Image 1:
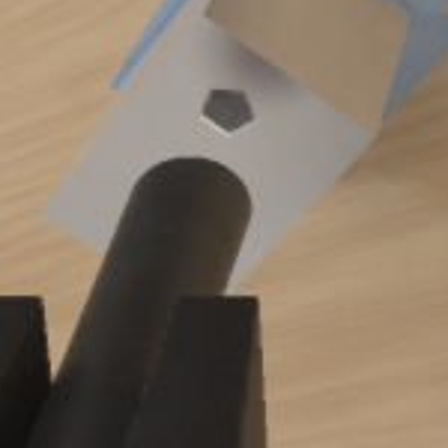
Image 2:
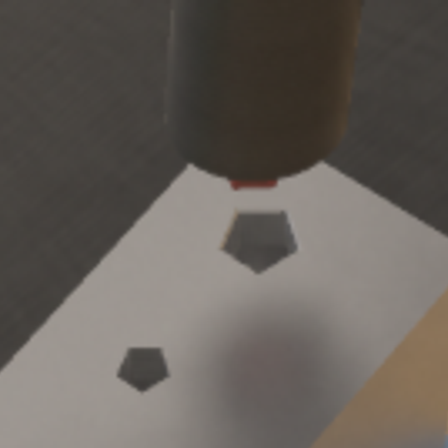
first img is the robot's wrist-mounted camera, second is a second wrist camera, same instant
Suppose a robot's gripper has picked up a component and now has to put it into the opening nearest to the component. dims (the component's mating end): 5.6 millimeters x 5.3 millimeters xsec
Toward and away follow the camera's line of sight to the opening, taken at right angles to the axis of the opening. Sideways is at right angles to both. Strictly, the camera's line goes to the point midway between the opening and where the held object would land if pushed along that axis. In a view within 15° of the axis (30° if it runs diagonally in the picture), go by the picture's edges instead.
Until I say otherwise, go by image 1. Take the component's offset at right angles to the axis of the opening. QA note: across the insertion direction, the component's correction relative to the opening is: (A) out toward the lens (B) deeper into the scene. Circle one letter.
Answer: A

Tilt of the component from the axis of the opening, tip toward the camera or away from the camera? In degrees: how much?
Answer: Away, 9°

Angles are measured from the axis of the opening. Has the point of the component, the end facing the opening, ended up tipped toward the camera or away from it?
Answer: Away from it

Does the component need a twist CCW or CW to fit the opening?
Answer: It needs a 28° twist CCW.

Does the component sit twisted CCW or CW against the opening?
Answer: It sits twisted 28° CW.

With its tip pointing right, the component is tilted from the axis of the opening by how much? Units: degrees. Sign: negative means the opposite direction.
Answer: -2

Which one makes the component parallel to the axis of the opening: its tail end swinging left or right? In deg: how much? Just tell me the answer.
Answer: Left, 2°

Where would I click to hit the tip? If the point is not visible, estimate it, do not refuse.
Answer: [197, 188]

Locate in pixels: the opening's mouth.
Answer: [227, 110]

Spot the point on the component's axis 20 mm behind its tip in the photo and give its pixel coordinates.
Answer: [162, 280]

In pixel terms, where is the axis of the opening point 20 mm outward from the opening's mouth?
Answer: [181, 207]

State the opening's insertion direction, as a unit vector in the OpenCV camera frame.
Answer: [0.10, -0.44, 0.89]

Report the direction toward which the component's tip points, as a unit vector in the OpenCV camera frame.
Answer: [0.00, -0.33, 0.94]

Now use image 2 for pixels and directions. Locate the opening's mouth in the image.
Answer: [260, 237]

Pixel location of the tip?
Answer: [251, 167]

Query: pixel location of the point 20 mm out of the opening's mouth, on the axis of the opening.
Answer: [254, 70]

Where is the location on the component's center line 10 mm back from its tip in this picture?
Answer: [261, 62]

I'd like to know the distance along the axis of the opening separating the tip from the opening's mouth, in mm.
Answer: 13 mm

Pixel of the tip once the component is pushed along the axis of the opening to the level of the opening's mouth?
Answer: [255, 264]

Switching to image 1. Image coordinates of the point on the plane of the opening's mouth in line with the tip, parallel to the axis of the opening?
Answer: [225, 129]
